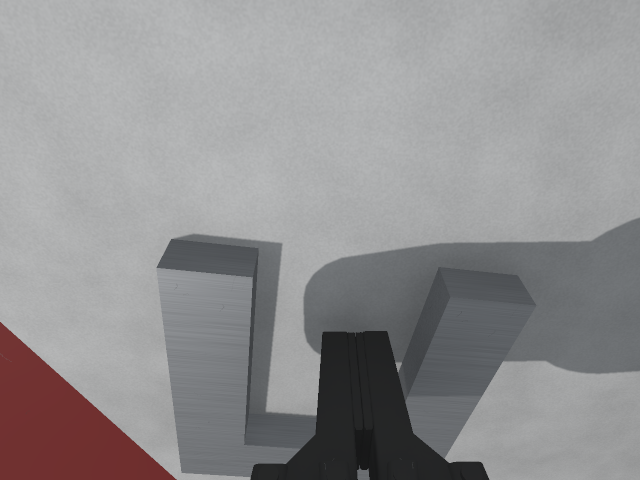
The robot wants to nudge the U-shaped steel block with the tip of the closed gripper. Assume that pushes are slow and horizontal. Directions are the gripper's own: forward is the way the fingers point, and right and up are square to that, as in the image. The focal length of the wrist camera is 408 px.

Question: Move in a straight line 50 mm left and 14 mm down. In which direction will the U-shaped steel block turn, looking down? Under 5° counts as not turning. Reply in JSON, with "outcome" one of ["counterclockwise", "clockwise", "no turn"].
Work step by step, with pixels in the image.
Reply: The push goes from [353, 354] to [206, 382].
In the image, it goes mostly left.
The center of mass is at [321, 402]. Projected to the push's height, it's at [321, 408].
The push's line passes above the center of mass.
Pushing left, above the center of mass, turns it counterclockwise.
Answer: {"outcome": "counterclockwise"}

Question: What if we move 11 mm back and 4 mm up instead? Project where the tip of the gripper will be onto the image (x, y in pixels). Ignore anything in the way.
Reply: [356, 376]
